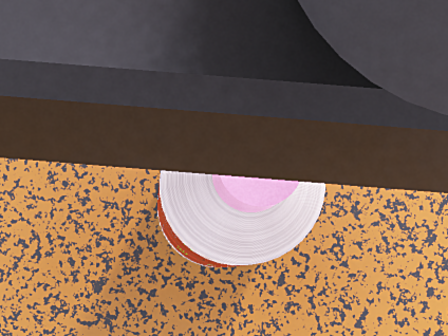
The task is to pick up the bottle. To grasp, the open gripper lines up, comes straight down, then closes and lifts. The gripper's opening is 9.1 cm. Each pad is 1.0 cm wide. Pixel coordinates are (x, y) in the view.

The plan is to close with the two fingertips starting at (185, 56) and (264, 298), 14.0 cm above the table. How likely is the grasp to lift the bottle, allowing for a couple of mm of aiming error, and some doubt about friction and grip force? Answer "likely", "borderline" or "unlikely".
borderline
